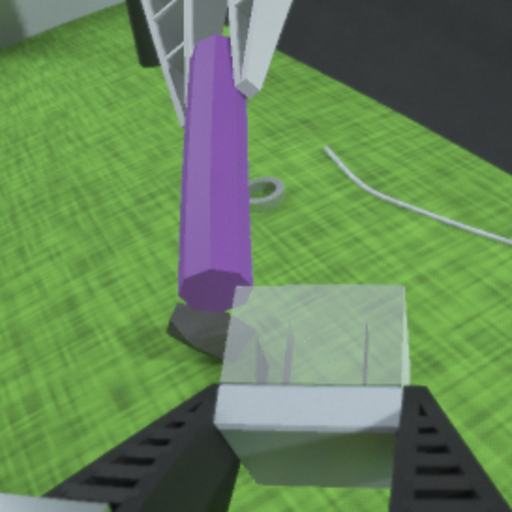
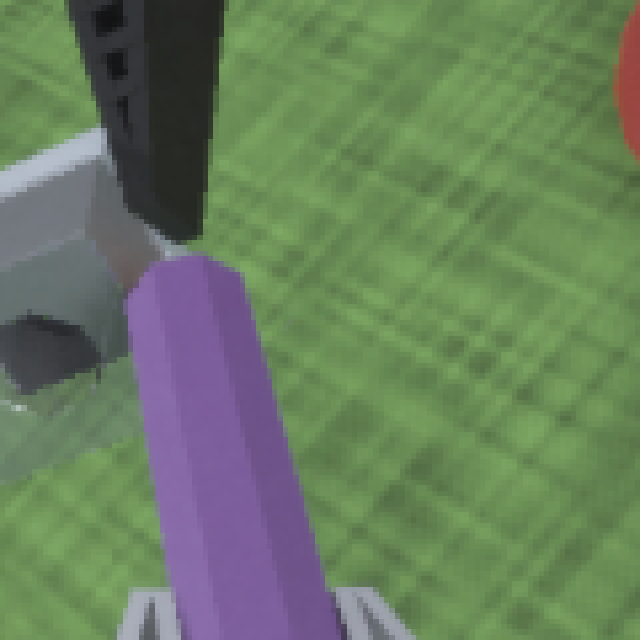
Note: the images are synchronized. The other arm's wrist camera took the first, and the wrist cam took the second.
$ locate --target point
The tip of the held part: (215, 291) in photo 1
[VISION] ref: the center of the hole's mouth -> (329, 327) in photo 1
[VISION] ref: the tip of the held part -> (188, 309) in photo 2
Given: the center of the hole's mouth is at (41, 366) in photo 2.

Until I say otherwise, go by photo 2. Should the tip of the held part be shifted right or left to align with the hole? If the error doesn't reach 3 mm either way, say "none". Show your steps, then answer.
Tip at (188, 309), hole at (41, 366)
Gap along the axis ≈ 5.5 mm
Pushed straight in, it lands at (191, 280)
Its miss has a component of 134.1 px right
Scale that way ≈ 9.23 px/mm
Offset = 134.1 / 9.23 = 14.5 mm
Answer: Left

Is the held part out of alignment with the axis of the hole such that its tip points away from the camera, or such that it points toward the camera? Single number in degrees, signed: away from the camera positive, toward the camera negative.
7

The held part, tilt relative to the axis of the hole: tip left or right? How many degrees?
9 deg left

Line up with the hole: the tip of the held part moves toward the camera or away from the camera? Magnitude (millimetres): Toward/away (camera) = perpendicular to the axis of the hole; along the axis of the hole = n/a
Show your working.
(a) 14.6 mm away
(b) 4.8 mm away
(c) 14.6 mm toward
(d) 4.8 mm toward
Photo 2: tip at (188, 309), hole at (41, 366)
Photo 1: tip at (215, 291), hole at (329, 327)
Let g be the gap along the axis, d the offset away from photo 2's camera, and s the offset to the right in photo 2
s ≈ 14.5 mm
In photo 2 it looks -9.0 mm out along the axis: 0.6 g + 0.8 d - 0.04 s = -9.0
In photo 1 it looks 4.4 mm out along the axis: 0.87 g - 0.34 d - 0.37 s = 4.4
Solving: g = 5.5 mm, d = -14.6 mm
Answer: a

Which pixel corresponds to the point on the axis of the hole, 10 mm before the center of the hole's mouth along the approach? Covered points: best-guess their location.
(29, 421)

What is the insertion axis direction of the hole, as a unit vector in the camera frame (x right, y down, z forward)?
[0.15, -0.54, 0.83]

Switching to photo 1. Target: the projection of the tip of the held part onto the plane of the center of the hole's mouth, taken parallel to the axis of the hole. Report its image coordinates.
(210, 318)

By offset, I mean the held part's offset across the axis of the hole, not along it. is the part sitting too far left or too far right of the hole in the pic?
too far left

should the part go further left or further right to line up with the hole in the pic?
further right
